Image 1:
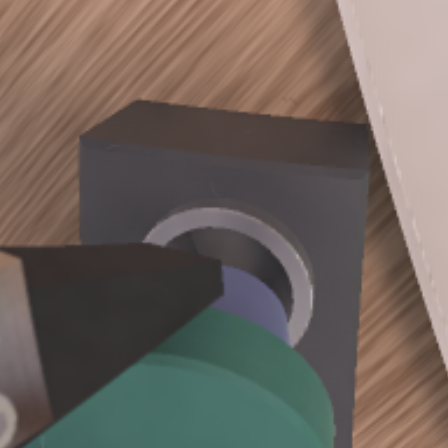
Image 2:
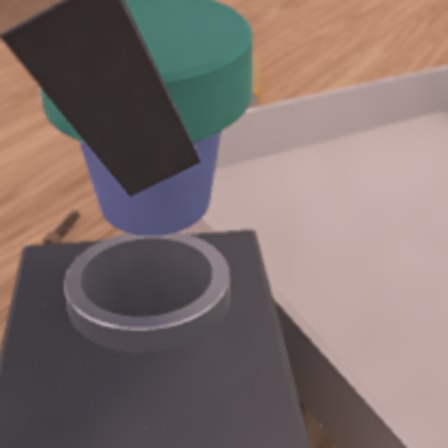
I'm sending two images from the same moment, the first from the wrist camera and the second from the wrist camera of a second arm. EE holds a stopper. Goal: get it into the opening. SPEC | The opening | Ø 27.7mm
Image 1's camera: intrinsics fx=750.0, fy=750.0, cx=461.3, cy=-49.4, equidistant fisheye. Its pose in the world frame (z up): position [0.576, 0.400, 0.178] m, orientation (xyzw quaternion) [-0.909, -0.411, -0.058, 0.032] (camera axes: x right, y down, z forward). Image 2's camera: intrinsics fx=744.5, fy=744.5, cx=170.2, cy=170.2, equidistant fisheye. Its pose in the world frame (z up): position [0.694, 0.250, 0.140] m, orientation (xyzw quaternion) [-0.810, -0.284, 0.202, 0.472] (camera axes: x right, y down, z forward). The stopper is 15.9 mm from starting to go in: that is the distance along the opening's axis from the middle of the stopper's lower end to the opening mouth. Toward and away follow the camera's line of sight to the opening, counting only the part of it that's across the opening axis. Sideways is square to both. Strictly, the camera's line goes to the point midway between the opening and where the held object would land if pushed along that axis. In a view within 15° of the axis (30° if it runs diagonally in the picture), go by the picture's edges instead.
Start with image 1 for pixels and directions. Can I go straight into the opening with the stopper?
No. Tilt the stopper's rear end 2° left and 6° towards the camera, pivoting on its leading end. Shift the stopper 2.0 mm left and 3.6 mm away from the camera. Then push it straight in.
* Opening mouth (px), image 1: [220, 294]
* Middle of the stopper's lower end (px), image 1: [222, 321]
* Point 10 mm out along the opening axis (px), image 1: [211, 317]
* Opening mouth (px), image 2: [146, 274]
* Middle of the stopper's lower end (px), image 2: [154, 201]
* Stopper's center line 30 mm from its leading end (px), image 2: [145, 66]
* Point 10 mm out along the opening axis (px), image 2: [142, 234]
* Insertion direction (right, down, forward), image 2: [0.06, 0.88, 0.47]
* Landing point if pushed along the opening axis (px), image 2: [160, 265]
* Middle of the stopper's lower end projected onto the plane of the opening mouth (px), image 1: [236, 283]
